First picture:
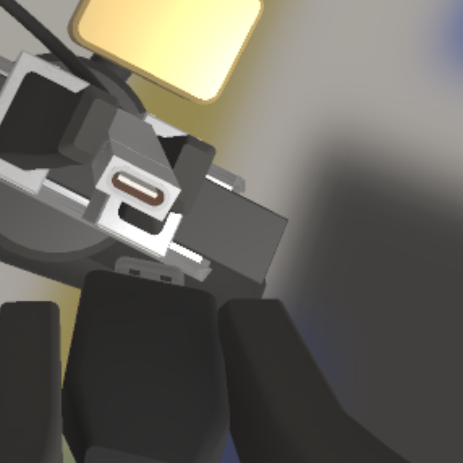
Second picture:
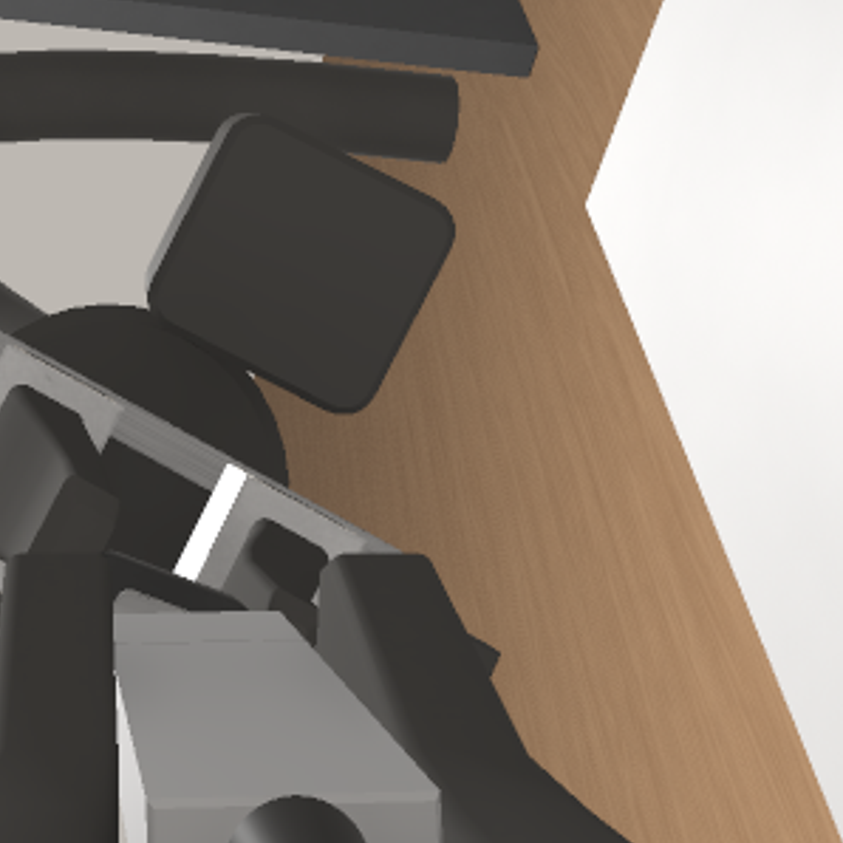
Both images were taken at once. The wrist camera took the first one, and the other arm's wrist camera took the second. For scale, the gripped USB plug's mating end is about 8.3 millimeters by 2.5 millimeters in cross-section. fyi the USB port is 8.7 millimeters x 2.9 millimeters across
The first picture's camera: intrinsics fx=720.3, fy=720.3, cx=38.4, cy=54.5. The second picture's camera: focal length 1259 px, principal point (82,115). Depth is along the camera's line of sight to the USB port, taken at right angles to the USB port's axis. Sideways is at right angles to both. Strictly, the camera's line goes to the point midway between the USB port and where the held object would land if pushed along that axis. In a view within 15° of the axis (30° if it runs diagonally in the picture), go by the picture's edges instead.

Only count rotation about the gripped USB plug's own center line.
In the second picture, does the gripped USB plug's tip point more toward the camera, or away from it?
Toward
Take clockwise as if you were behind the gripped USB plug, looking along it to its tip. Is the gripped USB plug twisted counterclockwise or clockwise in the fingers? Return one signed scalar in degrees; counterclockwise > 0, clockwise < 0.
-8.3
